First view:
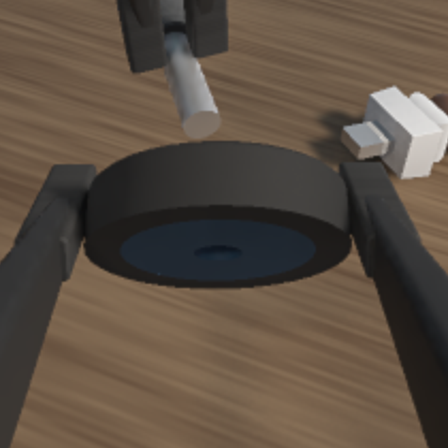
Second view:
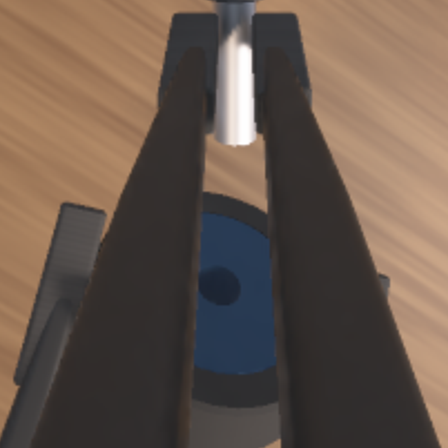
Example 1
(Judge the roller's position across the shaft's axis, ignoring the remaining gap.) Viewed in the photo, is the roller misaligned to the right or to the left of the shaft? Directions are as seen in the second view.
Left

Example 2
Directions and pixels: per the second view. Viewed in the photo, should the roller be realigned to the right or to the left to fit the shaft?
Right

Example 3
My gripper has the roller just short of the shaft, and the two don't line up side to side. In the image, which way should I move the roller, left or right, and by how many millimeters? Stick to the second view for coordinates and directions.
Right, 3.2 mm

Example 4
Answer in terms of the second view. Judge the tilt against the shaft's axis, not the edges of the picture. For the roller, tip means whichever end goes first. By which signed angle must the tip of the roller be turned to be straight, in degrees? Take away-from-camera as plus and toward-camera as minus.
+17°

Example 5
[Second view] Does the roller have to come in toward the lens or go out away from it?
out

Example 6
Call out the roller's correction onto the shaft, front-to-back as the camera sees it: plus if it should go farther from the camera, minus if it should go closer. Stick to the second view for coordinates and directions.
+8.1 mm

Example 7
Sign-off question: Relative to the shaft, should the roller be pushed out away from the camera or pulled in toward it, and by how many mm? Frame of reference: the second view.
Out away from the camera, 8.1 mm

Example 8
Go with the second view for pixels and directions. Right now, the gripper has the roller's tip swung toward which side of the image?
Right

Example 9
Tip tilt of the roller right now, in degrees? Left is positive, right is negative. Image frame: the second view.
-16°
